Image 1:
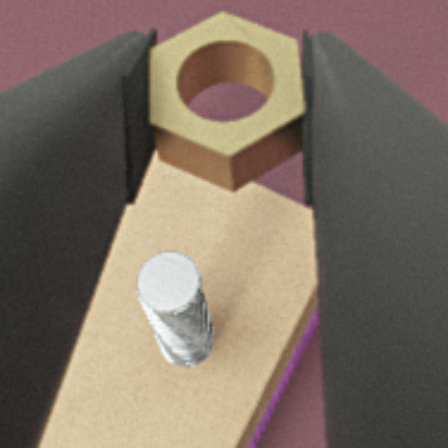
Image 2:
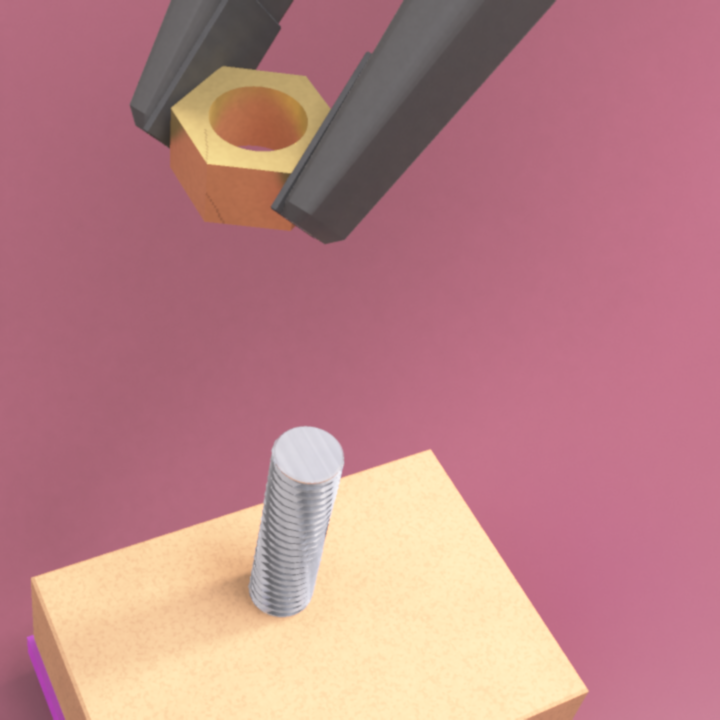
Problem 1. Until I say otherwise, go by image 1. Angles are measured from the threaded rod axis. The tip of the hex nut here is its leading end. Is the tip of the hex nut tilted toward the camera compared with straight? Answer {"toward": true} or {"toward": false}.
{"toward": true}
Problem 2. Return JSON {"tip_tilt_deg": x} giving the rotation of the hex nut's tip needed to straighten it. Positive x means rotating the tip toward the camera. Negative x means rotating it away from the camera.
{"tip_tilt_deg": -3}
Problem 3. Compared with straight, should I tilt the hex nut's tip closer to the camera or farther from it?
Farther from the camera.
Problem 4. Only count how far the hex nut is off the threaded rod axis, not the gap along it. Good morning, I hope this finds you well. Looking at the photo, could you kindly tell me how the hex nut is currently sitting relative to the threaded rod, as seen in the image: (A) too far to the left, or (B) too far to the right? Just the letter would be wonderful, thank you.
B
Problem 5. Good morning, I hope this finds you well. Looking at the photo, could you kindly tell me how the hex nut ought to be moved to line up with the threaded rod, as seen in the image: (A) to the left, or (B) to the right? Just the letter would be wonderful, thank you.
A
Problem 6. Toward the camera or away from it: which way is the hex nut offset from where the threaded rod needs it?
Away
